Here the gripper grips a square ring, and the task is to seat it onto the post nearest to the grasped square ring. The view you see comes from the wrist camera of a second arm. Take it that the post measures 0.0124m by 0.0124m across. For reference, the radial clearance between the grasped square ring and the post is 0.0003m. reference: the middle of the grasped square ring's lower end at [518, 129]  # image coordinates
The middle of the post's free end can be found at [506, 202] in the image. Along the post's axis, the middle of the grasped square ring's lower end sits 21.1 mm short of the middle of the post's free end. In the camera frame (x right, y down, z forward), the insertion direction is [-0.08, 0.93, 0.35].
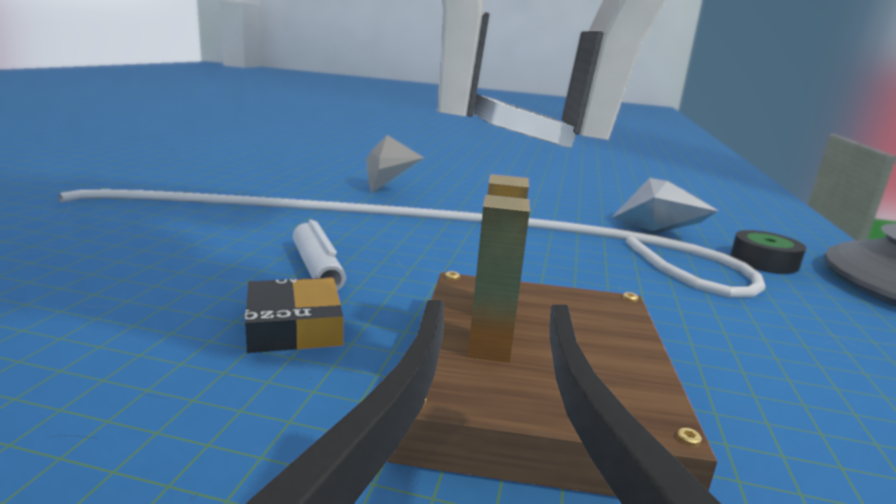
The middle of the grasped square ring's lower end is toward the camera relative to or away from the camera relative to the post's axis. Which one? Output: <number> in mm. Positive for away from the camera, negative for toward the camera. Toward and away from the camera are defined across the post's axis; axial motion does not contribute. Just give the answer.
-8
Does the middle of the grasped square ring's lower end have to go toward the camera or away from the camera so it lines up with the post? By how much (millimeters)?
Away, 8 mm
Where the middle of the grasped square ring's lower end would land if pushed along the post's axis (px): [508, 211]
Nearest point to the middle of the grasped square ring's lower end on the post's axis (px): [516, 125]
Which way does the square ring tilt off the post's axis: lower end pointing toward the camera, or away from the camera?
Toward
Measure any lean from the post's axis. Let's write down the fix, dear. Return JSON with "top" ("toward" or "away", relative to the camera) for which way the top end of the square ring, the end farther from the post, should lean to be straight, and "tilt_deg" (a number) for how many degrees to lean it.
{"top": "toward", "tilt_deg": 5}
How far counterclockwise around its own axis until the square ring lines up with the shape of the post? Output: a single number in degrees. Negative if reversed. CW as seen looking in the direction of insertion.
-18
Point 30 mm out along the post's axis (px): [520, 90]
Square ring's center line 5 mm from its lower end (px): [524, 110]
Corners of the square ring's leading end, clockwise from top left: [469, 112], [541, 134], [572, 149], [490, 124]
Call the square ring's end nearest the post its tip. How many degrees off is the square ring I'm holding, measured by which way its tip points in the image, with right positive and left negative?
-12°
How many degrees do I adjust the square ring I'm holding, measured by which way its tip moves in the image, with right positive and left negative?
12°
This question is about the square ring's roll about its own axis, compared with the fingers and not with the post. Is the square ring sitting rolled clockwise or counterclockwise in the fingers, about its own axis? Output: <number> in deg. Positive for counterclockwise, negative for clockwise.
14
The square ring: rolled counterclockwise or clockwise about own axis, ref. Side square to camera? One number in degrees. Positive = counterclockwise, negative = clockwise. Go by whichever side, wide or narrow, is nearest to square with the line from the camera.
20
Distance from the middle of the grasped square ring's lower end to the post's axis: 8 mm
